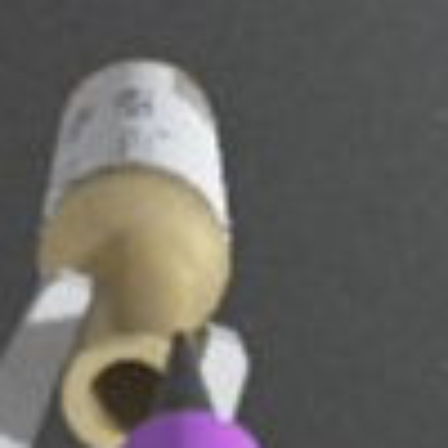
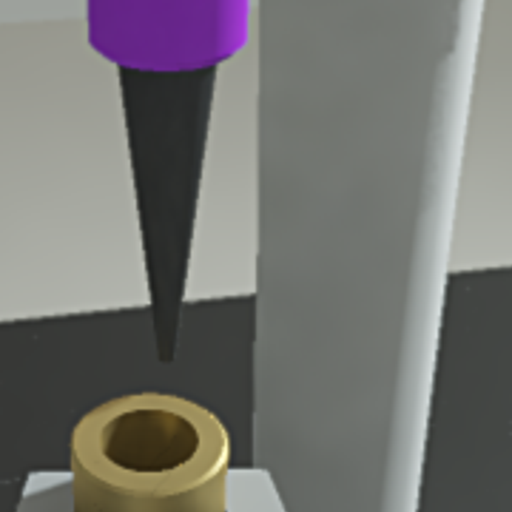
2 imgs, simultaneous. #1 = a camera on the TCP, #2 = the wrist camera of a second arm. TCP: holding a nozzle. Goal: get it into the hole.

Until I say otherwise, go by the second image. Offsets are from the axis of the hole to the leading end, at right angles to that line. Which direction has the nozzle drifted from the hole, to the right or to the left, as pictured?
It has drifted to the right.
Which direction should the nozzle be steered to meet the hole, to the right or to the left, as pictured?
It should be steered to the left.
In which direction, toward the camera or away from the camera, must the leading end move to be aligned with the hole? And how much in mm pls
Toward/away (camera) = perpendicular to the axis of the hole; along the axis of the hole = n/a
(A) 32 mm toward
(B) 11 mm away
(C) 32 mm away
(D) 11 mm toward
D
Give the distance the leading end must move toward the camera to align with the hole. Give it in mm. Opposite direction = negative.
11
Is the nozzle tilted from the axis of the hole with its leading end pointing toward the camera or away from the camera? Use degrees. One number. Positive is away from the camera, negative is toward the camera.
0
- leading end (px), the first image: (180, 337)
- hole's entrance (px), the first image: (129, 397)
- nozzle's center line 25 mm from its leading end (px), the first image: (184, 430)
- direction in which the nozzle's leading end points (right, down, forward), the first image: [0.00, -0.39, 0.92]
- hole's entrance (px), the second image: (149, 439)
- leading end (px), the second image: (166, 357)
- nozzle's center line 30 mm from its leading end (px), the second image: (167, 99)
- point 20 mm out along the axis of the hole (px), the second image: (147, 271)
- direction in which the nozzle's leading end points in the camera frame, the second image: [0.02, 0.86, 0.51]
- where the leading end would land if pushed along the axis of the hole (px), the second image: (166, 379)
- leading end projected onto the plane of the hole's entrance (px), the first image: (180, 327)
